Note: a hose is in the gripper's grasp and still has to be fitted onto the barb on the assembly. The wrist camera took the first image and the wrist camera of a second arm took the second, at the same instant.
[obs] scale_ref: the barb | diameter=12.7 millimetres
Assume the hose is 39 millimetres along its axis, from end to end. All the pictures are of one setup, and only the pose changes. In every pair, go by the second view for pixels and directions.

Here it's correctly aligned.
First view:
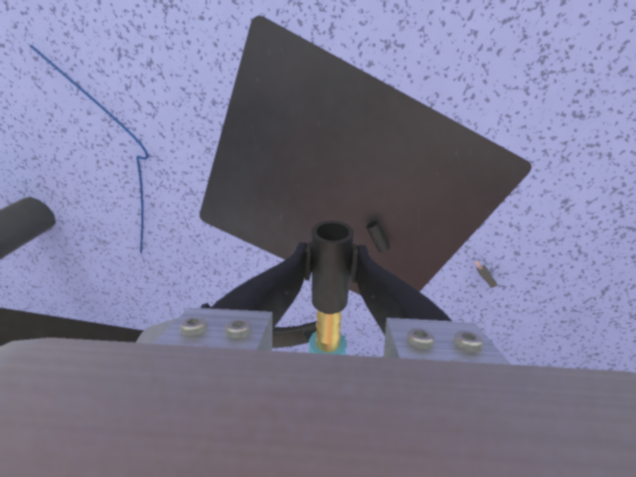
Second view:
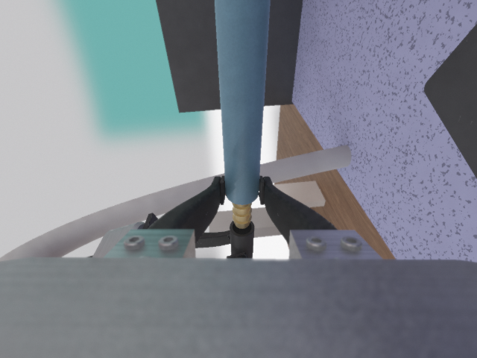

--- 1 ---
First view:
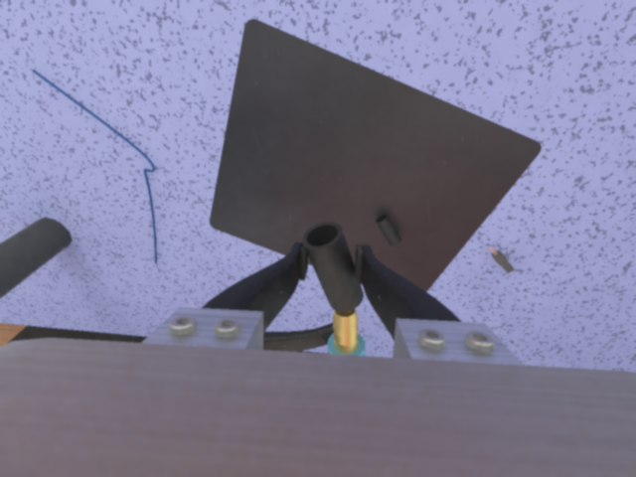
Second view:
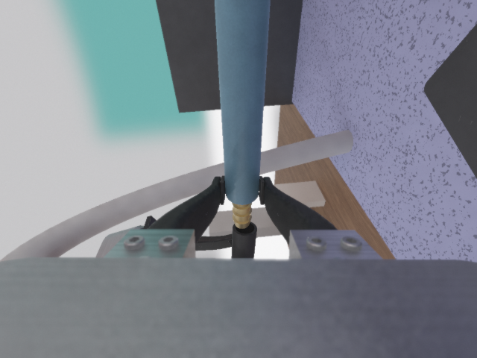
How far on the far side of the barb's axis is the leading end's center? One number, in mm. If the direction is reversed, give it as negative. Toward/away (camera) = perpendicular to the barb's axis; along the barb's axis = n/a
0.8
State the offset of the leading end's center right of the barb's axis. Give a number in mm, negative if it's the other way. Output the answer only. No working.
1.9
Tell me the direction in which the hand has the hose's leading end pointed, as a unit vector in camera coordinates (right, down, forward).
[0.05, -0.89, -0.44]
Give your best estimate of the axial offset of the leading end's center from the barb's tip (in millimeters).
5.7 mm

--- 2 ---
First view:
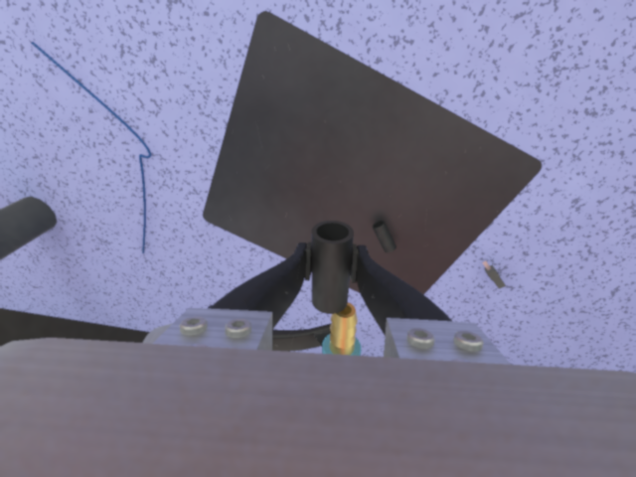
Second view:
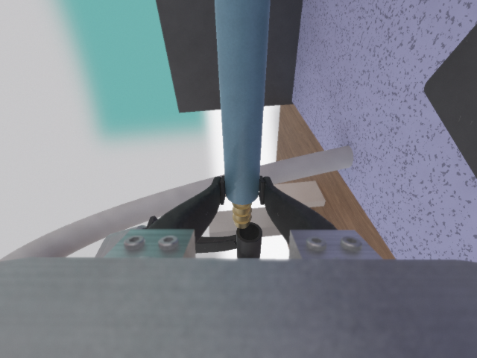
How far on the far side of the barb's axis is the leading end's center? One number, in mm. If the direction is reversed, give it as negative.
-7.0
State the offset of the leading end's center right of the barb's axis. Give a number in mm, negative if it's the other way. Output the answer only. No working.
4.9
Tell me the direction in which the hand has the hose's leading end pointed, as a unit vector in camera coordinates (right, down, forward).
[-0.01, -0.77, -0.64]
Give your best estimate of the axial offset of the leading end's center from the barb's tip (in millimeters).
0.4 mm

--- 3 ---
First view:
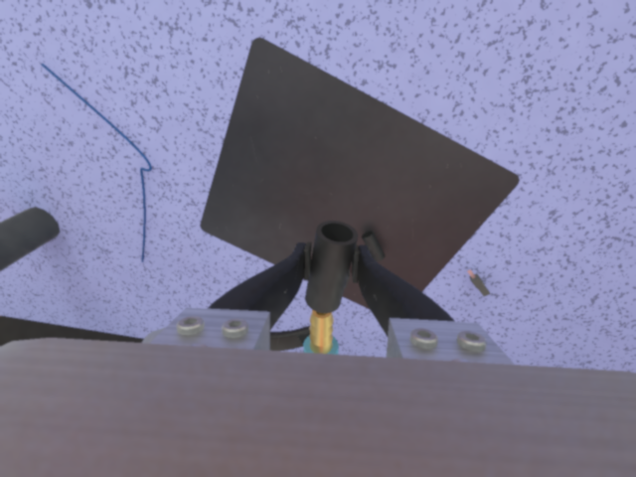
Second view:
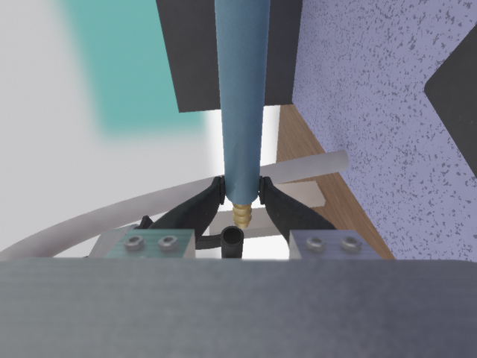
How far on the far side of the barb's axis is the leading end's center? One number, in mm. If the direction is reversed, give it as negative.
0.7
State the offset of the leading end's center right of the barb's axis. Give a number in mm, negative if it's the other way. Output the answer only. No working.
-6.9
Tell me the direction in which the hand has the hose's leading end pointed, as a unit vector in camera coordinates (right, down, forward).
[0.03, -0.68, -0.73]
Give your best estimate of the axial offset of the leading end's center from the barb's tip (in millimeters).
14.6 mm

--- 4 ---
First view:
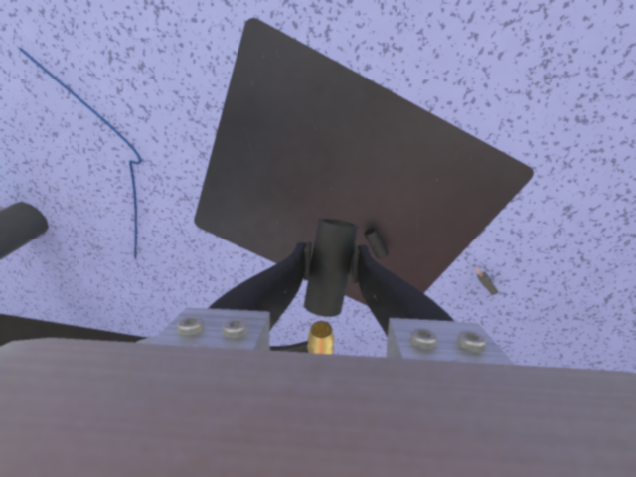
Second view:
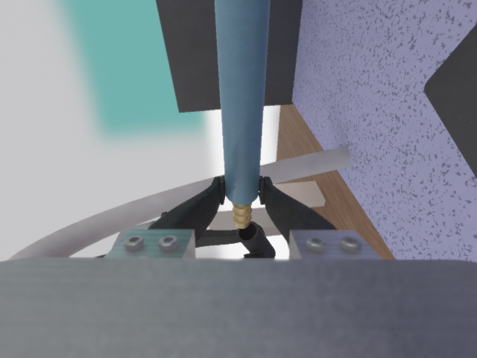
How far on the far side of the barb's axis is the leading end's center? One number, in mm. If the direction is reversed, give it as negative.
0.2
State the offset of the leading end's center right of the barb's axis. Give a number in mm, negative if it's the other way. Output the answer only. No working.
3.8
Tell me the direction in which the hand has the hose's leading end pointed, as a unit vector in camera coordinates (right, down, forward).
[-0.40, -0.62, -0.68]
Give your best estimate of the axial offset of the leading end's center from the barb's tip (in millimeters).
9.3 mm

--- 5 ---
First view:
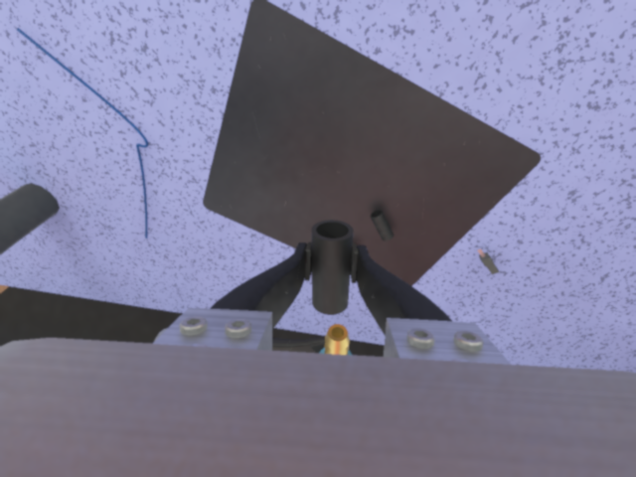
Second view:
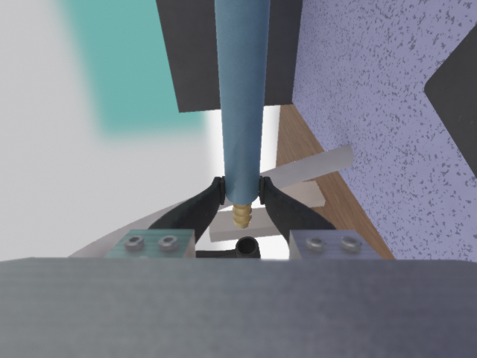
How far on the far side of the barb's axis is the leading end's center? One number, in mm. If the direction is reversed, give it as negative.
-4.4
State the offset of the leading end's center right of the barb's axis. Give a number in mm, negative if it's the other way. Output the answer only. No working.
3.4
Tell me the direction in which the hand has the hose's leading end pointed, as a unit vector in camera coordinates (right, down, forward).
[-0.17, -0.77, -0.62]
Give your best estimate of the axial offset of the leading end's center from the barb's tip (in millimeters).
19.5 mm
